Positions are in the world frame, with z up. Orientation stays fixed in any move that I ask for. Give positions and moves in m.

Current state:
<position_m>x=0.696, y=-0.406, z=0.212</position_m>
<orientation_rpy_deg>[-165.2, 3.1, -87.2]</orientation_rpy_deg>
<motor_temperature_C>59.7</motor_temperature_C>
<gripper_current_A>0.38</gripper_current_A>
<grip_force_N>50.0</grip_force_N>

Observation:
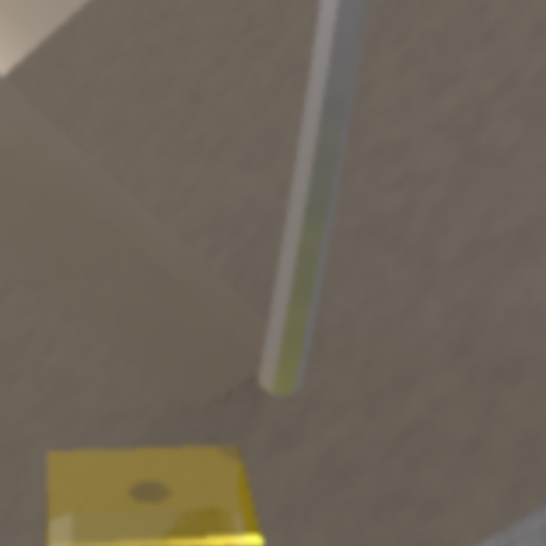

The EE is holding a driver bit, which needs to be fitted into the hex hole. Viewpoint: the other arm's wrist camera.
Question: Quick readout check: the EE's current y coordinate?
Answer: -0.406
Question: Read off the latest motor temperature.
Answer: 59.7 C
